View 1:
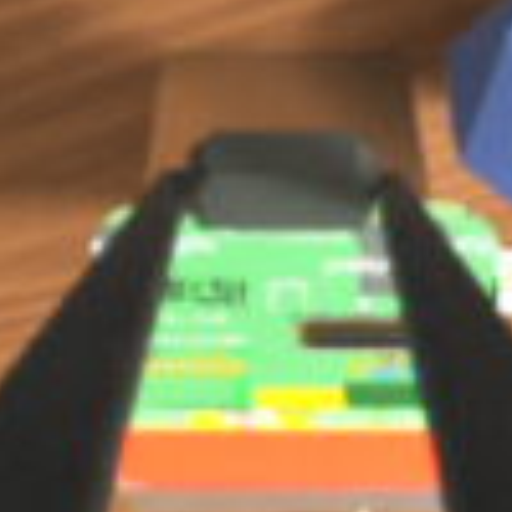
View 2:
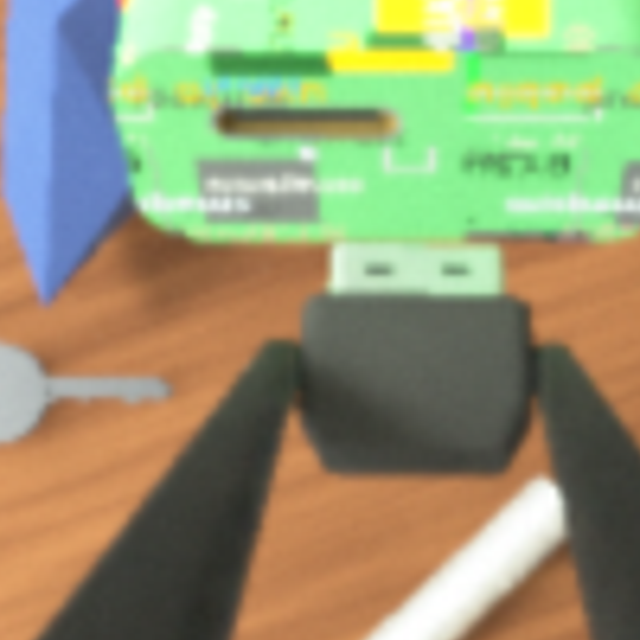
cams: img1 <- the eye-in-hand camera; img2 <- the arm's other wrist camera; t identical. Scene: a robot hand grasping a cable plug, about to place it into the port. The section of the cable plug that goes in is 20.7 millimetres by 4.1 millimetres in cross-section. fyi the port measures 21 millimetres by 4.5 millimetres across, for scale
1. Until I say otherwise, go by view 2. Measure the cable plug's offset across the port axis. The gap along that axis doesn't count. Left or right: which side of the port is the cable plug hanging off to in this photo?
right

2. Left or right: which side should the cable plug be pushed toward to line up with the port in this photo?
left

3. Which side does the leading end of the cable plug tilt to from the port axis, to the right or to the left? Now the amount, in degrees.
0°

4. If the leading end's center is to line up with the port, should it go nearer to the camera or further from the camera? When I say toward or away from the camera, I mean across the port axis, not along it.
Nearer

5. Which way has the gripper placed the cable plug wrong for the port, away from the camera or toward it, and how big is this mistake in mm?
Away from the camera, 14.1 mm.
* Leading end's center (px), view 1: (281, 227)
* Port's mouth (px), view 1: (365, 334)
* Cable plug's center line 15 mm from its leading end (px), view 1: (281, 191)
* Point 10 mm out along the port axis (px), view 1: (369, 316)
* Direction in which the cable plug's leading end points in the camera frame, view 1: [-0.01, 0.42, 0.91]
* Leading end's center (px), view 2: (418, 253)
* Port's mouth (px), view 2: (305, 122)
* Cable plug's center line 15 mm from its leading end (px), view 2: (416, 355)
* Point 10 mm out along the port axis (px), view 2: (300, 188)
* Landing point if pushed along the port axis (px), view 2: (419, 206)
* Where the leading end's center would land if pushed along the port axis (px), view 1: (281, 243)
